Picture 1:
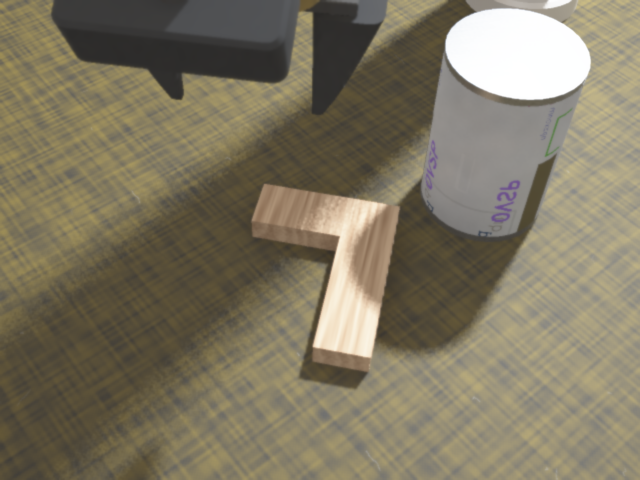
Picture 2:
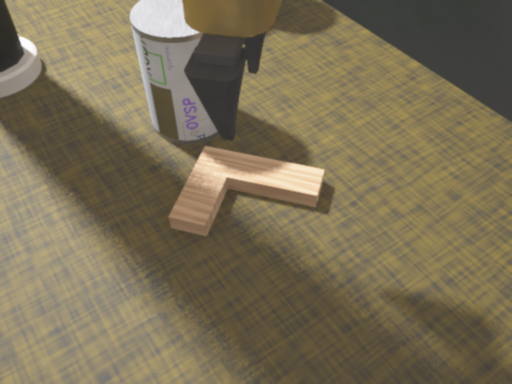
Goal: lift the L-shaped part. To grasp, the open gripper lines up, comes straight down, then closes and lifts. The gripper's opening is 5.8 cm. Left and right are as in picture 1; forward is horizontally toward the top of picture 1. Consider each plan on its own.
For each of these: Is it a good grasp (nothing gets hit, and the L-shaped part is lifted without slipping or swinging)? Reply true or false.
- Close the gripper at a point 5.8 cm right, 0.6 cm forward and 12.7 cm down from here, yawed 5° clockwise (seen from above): true
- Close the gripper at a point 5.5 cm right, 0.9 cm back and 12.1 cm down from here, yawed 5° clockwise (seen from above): true
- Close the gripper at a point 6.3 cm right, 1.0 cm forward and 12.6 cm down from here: true
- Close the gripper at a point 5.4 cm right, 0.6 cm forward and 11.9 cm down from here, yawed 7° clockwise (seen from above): true
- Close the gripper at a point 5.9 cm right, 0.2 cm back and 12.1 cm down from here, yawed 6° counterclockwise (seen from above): true
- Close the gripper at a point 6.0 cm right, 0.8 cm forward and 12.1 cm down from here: true
